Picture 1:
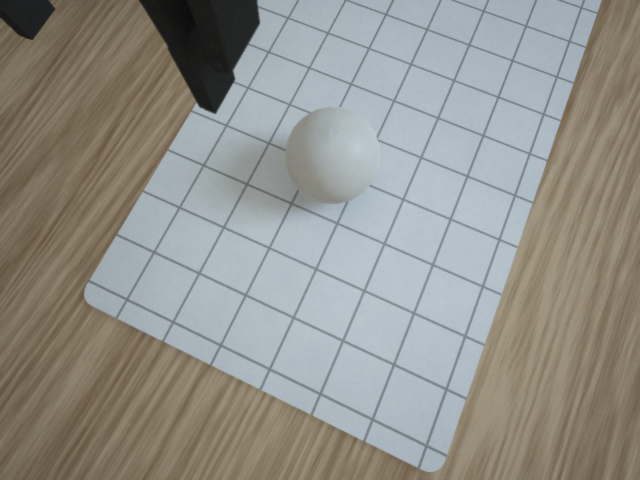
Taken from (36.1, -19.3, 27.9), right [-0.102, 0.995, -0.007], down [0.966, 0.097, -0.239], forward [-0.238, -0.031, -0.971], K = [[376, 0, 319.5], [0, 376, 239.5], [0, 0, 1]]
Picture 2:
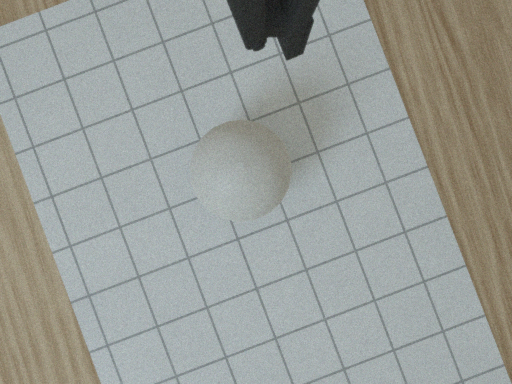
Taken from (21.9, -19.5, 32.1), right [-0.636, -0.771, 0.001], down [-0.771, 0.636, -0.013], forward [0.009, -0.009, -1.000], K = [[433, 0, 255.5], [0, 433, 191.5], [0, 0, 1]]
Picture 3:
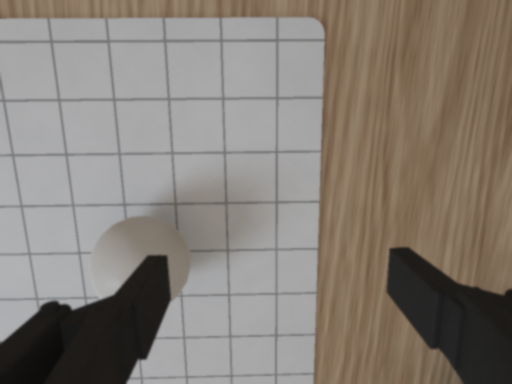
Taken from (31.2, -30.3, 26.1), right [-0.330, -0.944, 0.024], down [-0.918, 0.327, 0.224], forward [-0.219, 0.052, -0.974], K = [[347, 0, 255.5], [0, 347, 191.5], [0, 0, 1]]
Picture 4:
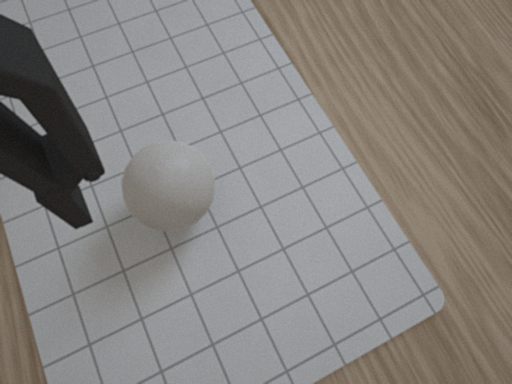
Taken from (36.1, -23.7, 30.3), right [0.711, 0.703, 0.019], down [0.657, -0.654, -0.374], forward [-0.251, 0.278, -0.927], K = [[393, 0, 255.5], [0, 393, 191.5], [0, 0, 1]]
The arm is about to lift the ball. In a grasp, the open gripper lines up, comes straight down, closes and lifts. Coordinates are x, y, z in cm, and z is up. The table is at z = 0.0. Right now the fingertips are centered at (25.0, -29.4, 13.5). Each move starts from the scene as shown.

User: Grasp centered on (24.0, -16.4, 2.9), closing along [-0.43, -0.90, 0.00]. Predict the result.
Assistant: A finger hits the ball on the way in.

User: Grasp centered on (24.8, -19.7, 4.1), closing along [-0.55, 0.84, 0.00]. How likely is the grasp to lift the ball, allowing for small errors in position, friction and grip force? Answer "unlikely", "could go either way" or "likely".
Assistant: likely

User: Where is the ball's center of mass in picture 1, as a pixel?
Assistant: (332, 156)

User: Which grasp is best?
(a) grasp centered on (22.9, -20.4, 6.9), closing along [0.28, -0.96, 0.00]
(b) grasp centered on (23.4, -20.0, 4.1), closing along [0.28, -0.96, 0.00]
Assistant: (b)
